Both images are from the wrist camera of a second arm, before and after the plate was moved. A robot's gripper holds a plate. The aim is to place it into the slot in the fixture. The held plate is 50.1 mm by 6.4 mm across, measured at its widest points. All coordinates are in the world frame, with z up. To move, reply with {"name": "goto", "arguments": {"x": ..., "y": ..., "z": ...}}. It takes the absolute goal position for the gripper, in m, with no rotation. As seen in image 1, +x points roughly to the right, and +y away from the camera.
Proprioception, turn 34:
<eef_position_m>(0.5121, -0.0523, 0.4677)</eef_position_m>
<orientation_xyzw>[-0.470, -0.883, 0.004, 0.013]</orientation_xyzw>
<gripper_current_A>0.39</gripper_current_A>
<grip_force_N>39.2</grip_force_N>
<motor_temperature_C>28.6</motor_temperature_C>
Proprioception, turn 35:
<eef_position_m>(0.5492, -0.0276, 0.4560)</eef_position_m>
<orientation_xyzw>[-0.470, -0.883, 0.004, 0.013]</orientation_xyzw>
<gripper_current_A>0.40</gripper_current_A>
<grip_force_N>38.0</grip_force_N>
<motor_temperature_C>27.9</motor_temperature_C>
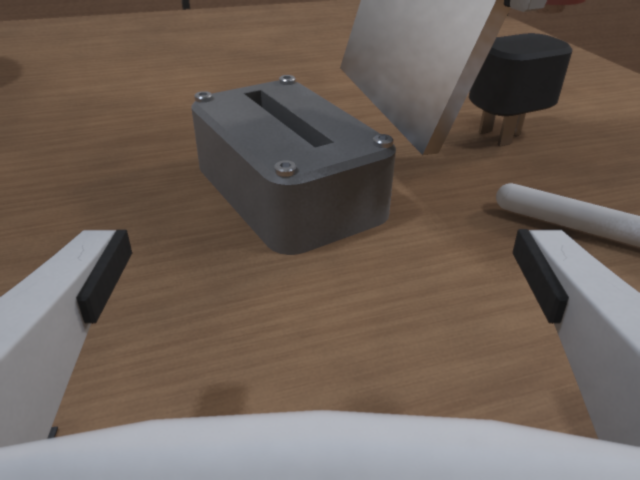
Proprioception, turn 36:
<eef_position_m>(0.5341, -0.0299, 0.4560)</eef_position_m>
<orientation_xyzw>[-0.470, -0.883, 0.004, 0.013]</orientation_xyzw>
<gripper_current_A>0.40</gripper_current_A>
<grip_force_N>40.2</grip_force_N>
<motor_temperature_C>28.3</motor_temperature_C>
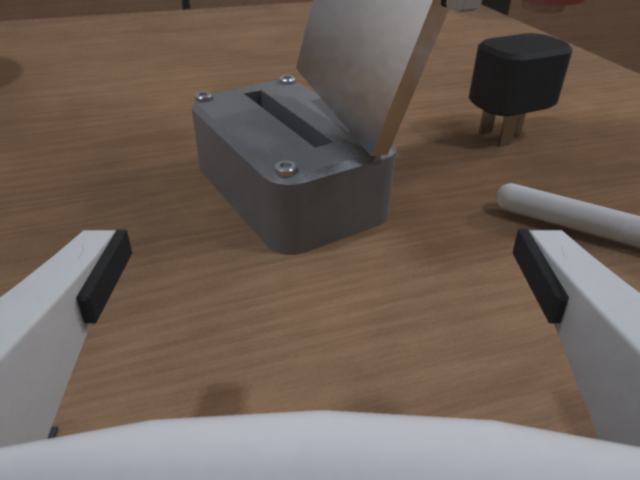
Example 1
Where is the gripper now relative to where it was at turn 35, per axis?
(-0.0151, -0.0023, 0.0000)

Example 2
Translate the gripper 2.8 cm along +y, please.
{"name": "goto", "arguments": {"x": 0.5341, "y": -0.0019, "z": 0.4560}}
